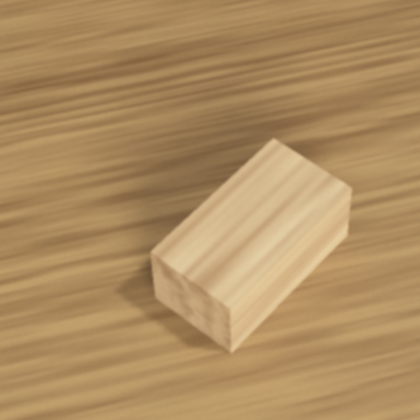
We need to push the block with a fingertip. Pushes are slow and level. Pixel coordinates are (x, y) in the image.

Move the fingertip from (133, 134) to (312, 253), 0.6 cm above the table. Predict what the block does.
It slides, and turns clockwise by about 35° (seen from above).
